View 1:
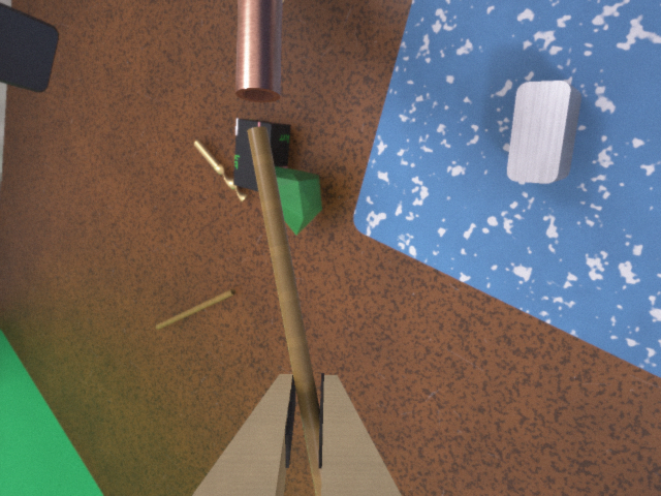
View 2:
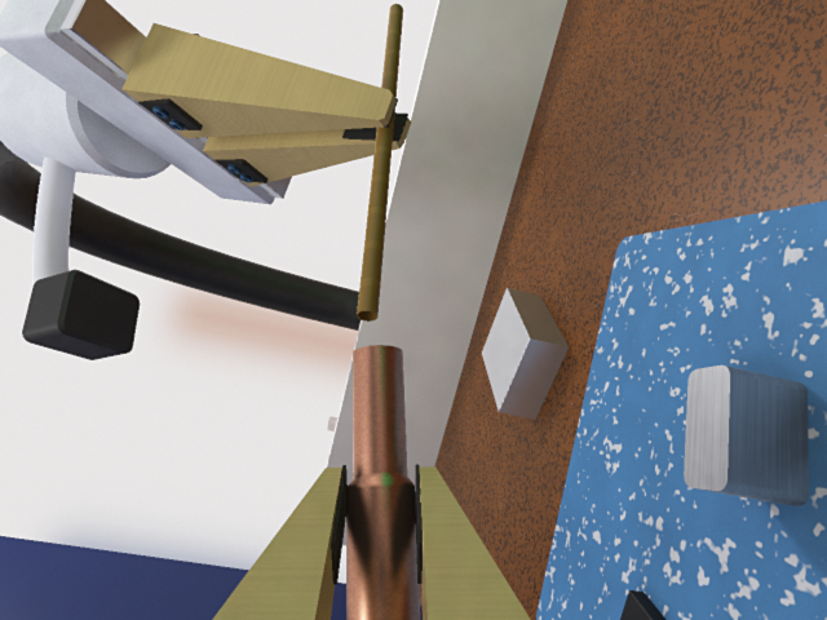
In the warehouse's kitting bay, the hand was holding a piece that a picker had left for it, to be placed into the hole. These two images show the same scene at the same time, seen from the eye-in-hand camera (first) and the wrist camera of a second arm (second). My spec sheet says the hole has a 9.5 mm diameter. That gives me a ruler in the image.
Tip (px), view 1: (257, 129)
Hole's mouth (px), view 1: (258, 95)
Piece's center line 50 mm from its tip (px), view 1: (288, 298)
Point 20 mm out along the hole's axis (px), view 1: (256, 162)
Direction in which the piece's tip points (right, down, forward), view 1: [-0.18, -0.98, 0.00]
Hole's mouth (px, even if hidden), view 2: (377, 352)
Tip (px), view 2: (367, 315)
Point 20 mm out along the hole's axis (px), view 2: (376, 282)
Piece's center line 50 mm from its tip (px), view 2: (380, 182)
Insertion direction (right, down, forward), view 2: [0.04, 0.93, -0.36]
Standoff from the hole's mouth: 1.10 cm
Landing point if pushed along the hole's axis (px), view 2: (367, 354)
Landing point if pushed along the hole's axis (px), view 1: (258, 91)
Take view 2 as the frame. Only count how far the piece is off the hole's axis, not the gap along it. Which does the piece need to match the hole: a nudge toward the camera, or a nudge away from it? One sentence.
It needs a nudge toward the camera.
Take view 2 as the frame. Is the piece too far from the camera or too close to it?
Too far from the camera, by 2.0 mm.
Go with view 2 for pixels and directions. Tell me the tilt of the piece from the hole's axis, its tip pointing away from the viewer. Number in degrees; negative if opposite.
-11
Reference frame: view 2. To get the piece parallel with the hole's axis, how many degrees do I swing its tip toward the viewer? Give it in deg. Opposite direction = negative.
-11
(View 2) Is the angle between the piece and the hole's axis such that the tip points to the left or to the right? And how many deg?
Left, 5°
